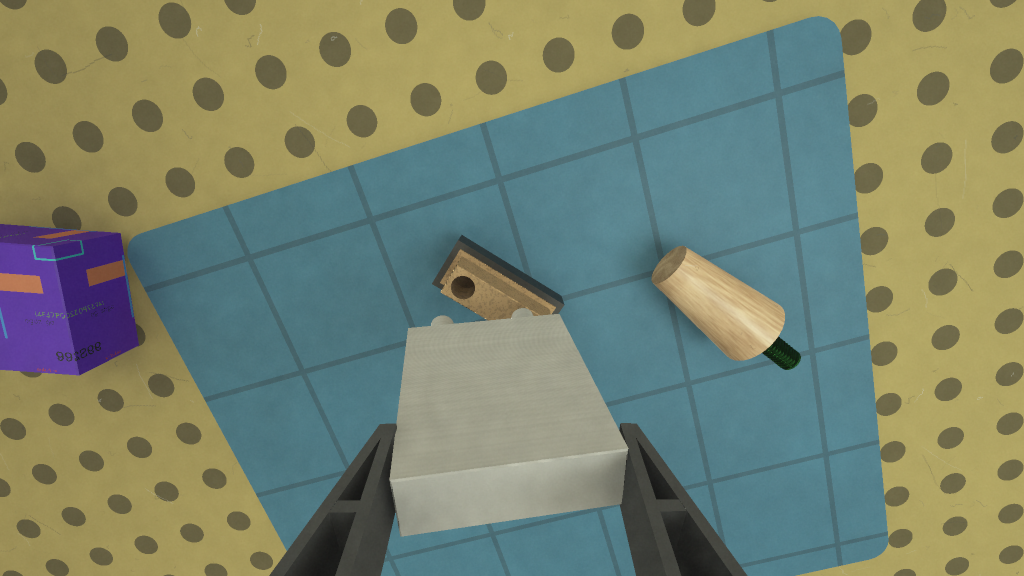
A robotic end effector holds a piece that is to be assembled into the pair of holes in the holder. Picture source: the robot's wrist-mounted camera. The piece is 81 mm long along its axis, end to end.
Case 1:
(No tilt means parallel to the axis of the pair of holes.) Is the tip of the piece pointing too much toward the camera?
Yes
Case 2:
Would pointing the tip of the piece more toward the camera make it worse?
Yes
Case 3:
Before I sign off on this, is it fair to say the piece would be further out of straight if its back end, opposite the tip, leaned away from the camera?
Yes
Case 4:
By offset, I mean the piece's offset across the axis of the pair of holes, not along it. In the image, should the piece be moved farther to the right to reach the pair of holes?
Yes
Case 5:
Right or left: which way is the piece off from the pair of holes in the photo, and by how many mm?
Left, 4.6 mm
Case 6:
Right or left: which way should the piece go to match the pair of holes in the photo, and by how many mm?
Right, 4.6 mm
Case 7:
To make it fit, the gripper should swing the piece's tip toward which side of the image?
Right
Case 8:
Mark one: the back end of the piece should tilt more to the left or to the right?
left
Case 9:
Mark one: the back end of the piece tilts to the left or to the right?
right
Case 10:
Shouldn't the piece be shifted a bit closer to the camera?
Yes
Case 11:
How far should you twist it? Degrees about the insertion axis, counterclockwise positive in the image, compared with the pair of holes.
-34.4
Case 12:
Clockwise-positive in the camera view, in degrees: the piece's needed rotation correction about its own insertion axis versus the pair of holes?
34.4°
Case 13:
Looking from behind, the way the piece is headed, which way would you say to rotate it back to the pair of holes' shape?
Clockwise.
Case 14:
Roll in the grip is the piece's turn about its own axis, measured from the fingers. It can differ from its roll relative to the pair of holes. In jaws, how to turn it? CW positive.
+1.9°
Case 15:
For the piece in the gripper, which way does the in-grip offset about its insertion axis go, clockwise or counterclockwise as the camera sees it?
counterclockwise
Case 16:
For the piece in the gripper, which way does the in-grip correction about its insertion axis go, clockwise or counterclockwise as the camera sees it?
clockwise
